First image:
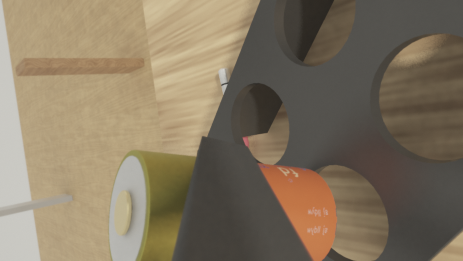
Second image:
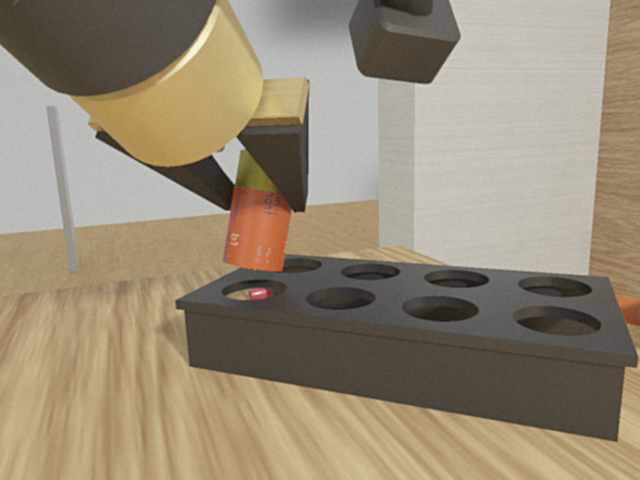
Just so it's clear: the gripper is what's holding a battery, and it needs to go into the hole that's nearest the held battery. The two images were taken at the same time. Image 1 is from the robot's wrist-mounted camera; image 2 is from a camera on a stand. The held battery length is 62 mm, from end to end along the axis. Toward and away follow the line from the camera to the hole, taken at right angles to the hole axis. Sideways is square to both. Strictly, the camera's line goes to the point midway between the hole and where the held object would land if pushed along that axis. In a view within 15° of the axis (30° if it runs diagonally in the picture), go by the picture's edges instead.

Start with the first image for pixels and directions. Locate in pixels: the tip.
(300, 216)
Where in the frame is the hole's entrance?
(340, 215)
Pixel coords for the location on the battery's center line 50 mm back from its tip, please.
(164, 213)
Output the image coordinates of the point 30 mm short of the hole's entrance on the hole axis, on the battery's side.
(279, 241)
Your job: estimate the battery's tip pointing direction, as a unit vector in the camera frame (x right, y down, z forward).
[0.84, 0.13, 0.52]
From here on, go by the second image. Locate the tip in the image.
(252, 266)
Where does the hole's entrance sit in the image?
(254, 288)
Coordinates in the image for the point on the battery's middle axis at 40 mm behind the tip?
(264, 193)
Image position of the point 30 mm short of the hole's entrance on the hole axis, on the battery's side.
(251, 234)
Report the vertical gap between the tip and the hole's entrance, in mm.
10.4 mm
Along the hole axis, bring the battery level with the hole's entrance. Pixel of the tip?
(253, 284)
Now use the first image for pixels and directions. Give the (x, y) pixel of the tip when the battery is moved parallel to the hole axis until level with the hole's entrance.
(319, 209)
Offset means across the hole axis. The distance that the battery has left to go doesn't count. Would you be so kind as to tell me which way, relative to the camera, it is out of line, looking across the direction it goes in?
Away from the camera
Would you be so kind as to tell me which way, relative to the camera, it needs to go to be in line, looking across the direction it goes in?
Toward the camera
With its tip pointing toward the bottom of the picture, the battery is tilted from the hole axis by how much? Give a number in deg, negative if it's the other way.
16
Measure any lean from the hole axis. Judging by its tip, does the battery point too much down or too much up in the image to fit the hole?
down
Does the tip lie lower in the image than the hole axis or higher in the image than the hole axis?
higher
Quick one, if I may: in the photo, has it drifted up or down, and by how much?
Up, 4.6 mm
